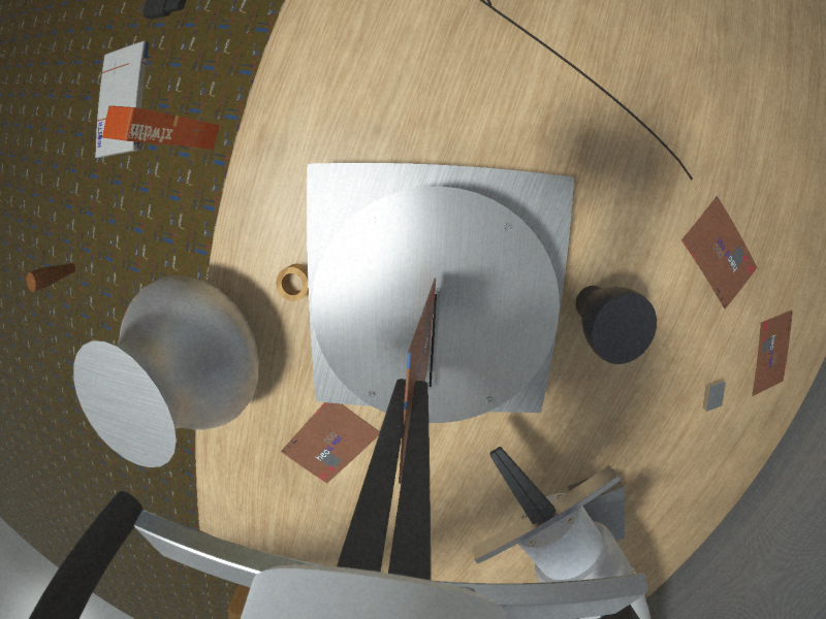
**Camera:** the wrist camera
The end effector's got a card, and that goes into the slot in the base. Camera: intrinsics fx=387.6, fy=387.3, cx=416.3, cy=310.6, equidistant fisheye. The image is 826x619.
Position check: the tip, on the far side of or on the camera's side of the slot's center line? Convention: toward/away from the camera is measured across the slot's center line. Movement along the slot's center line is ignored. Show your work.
Tip at [430, 327], slot at [432, 342]
Gap along the axis ≈ 3.8 mm
Pushed straight in, it lands at [430, 325]
Its miss has a component of 17.4 px towards the camera
Scale that way ≈ 1.74 px/mm
Offset = 17.4 / 1.74 = 10.0 mm
Answer: camera's side
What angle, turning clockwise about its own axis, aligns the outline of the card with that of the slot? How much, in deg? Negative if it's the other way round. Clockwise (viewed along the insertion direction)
-2
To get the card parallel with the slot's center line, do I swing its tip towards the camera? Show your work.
If it were straight, the card would be seen about 20° from end-on
It's seen about 23° from end-on
Its back end leans 23 - 20 = 3° away from the camera, so its tip points towards the camera
Answer: no
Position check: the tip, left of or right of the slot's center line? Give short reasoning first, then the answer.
Tip at [430, 327], slot at [432, 342]
Gap along the axis ≈ 3.8 mm
Pushed straight in, it lands at [430, 325]
Its miss has a component of 2.3 px left
Scale that way ≈ 1.87 px/mm
Offset = 2.3 / 1.87 = 1.2 mm
Answer: left
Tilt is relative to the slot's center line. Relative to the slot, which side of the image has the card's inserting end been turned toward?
Right
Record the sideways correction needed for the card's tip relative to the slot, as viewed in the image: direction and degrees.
Left, 5°
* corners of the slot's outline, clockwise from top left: [434, 295], [436, 295], [431, 385], [429, 385]
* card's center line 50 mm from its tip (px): [418, 373]
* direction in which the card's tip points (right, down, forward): [0.13, -0.33, 0.93]
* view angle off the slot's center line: 22°
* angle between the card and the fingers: 12°
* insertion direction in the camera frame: [0.04, -0.30, 0.95]
